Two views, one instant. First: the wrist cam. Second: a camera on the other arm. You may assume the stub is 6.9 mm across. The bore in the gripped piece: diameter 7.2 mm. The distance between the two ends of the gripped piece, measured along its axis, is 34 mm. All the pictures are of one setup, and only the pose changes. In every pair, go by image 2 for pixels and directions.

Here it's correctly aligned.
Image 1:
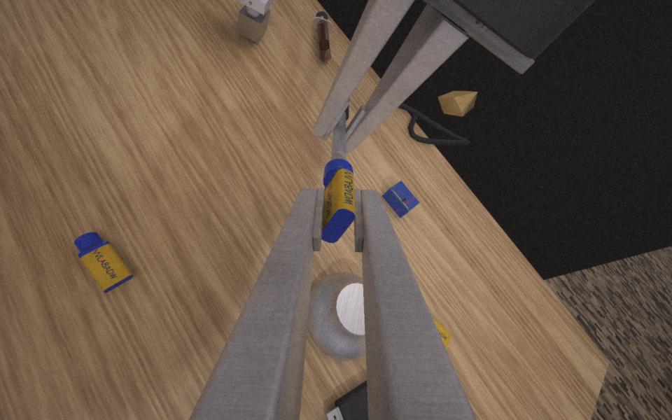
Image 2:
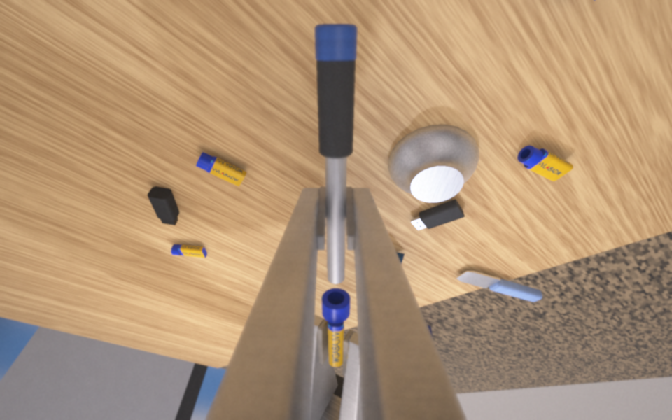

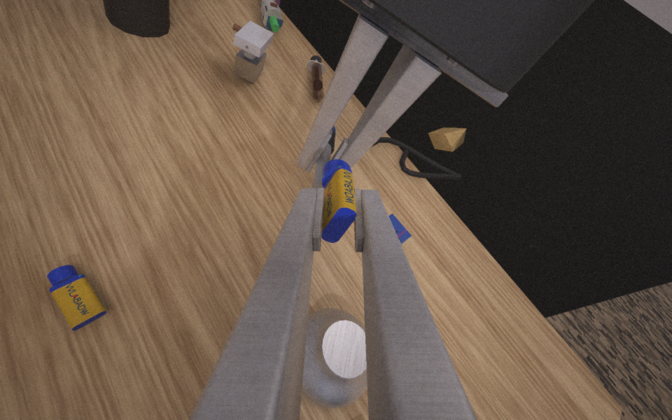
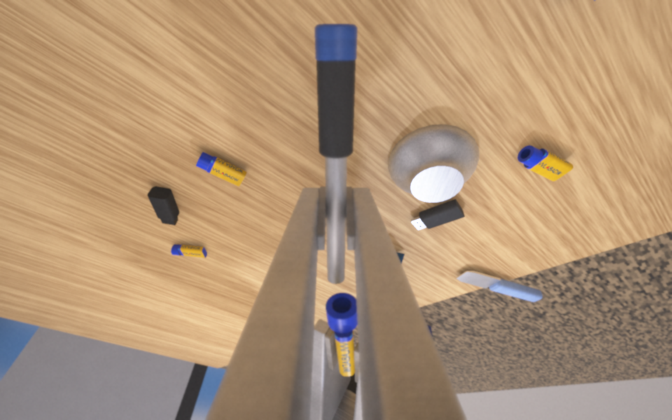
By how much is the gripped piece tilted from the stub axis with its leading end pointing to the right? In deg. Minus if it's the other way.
-4.3
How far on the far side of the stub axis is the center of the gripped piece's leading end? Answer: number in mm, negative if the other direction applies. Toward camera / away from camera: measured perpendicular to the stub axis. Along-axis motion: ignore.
-11.7
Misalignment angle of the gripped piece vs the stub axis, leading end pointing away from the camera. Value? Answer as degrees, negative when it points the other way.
-4.1
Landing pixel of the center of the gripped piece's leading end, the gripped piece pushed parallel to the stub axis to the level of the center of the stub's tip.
(341, 300)

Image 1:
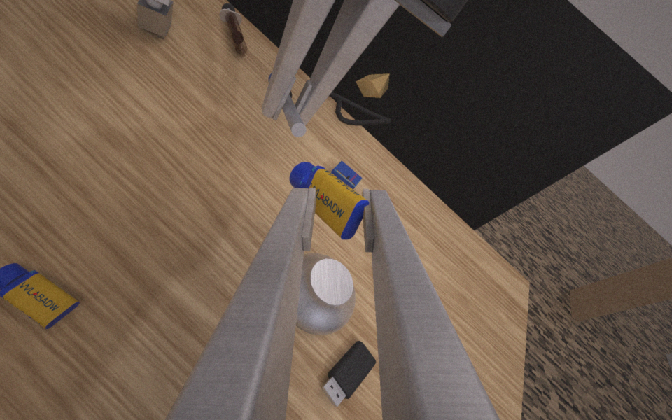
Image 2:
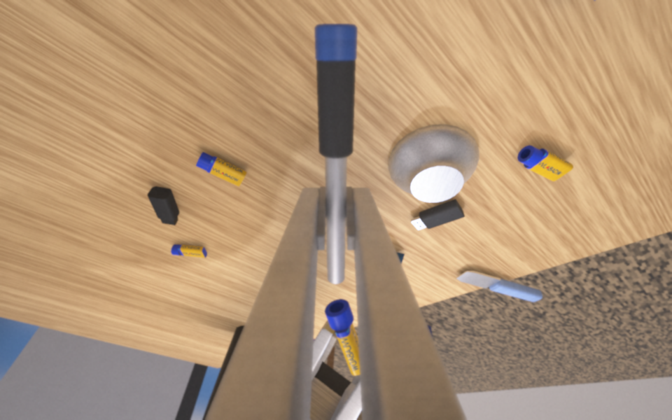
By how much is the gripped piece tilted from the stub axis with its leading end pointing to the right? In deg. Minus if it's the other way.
-17.3
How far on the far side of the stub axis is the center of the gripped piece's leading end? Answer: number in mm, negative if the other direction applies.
8.7
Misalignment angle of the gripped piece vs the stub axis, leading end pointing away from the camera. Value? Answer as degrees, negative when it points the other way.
9.7
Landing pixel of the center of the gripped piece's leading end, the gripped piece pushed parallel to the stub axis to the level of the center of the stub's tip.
(336, 263)
